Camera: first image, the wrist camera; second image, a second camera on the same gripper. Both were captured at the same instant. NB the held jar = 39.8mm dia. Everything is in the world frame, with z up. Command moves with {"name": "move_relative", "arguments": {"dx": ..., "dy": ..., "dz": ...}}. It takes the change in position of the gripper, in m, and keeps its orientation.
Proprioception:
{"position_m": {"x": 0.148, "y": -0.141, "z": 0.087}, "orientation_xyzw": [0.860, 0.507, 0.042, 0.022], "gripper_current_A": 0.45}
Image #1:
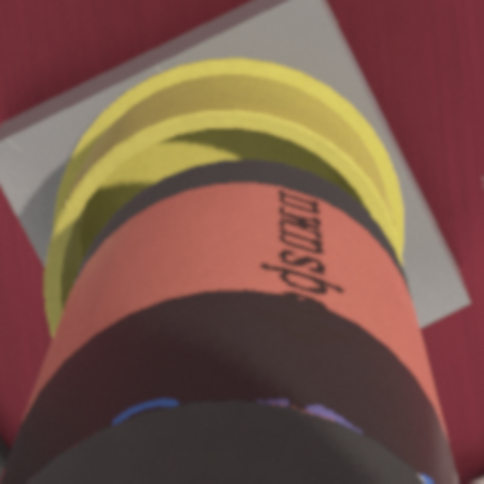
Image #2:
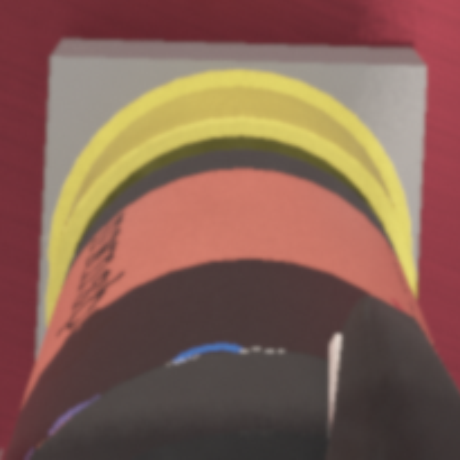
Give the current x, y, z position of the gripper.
{"x": 0.148, "y": -0.141, "z": 0.087}
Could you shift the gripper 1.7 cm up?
{"name": "move_relative", "arguments": {"dx": 0.000, "dy": 0.000, "dz": 0.017}}
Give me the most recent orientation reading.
[0.860, 0.507, 0.042, 0.022]
